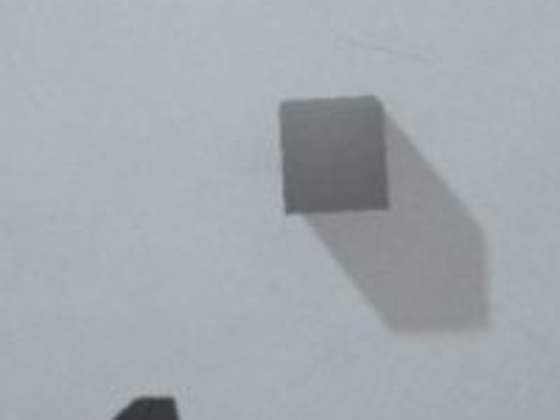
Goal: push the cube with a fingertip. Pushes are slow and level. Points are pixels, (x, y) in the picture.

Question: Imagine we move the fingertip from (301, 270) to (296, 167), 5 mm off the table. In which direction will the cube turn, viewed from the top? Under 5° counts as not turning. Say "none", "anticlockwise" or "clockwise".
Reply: clockwise

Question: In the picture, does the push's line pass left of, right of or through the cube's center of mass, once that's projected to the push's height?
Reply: Left of it
